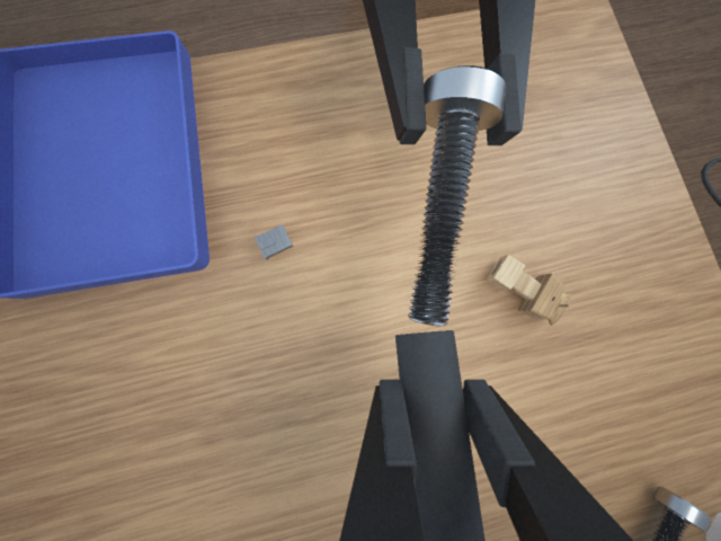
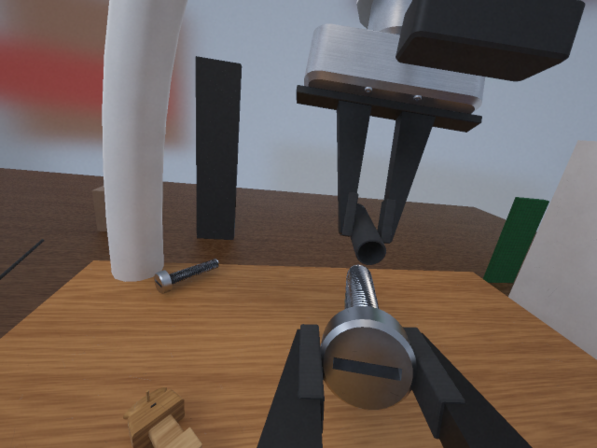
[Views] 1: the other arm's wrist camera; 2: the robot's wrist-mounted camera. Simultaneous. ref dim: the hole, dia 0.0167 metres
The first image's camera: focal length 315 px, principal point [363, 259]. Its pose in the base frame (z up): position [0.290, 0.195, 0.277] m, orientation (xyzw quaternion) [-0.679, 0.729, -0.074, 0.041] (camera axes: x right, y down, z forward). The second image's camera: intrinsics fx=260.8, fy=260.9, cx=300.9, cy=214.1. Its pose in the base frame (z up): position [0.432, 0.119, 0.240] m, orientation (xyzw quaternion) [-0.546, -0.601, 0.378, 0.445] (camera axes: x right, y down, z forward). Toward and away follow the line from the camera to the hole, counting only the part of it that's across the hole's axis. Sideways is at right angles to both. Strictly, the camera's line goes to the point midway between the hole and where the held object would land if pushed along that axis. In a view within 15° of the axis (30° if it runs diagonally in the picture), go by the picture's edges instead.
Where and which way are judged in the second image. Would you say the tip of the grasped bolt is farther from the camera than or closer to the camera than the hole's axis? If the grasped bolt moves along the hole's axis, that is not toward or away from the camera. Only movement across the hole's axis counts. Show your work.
The second image: tip at [358, 276], hole at [371, 252]
The first image: tip at [427, 320], hole at [424, 332]
Let g be the gap along the axis, d the offset away from the second image's camera, and s the offset to the right in the second image
s ≈ -12.1 mm
In the second image it looks 11.3 mm out along the axis: 0.57 g + 0.82 d + 0.05 s = 11.3
In the first image it looks 4.3 mm out along the axis: 1.0 g - 0.01 d + 0.01 s = 4.3
Solving: g = 4.5 mm, d = 11.4 mm
Answer: farther
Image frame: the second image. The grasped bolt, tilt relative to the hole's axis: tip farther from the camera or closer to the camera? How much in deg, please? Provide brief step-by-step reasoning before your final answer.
Tip at [358, 276]
50 mm back along its center line: [361, 311]
If it were straight, that would be at [377, 342]
The difference has a component of 28.5 px closer to the camera
At about 1.58 px/mm, that's 28.5 / 1.58 = 18.0 mm
Its back end leans asin(18.0 / 50) = 21° that way, so its tip points farther from the camera
Answer: 21° farther
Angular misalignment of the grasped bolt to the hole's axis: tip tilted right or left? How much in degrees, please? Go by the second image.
2° right
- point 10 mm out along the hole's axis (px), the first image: [420, 302]
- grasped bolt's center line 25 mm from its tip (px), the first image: [437, 256]
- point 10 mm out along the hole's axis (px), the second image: [374, 261]
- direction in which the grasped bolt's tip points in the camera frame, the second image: [0.19, -0.09, 0.98]
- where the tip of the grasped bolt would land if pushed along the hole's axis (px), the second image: [357, 271]
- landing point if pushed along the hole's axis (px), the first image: [429, 333]
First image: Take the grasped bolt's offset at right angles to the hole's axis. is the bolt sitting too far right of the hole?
yes
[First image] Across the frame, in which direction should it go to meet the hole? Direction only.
left
